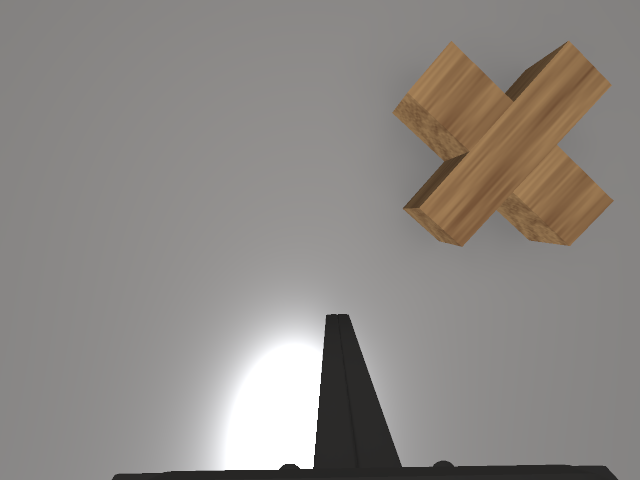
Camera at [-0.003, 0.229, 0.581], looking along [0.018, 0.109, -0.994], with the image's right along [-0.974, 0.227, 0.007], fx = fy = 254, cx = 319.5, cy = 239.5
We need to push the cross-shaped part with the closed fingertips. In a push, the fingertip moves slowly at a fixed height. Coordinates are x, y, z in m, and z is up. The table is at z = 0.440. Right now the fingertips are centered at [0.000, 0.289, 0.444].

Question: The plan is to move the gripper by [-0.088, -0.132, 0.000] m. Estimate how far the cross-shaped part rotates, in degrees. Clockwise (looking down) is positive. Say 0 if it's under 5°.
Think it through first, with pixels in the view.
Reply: The push goes from [337, 317] to [451, 32].
In the view, it goes mostly up.
The center of mass is at [495, 153]. Projected to the push's height, it's at [485, 156].
The push's line passes left of the center of mass.
Pushing up, left of the center of mass, turns it clockwise.
Answer: 39
